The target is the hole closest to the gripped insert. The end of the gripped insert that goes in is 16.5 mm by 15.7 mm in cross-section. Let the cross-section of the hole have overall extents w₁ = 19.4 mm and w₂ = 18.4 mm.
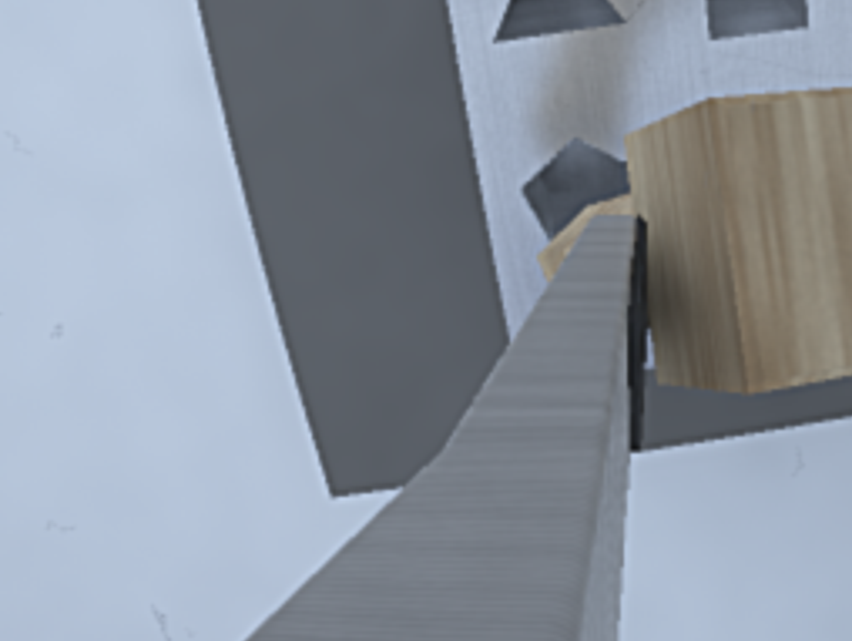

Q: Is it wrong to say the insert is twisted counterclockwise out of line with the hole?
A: Yes
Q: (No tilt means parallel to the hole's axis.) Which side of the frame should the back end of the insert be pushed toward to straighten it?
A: Left
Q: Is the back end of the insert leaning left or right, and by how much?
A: Right, 17°
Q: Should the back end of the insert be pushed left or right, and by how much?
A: Left, 17°
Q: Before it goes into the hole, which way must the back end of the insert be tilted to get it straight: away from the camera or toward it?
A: The back end must be tilted 26° away from the camera.
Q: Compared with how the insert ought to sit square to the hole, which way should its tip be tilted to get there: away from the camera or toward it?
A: Toward it
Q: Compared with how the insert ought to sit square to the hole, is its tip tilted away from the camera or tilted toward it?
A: Away from the camera
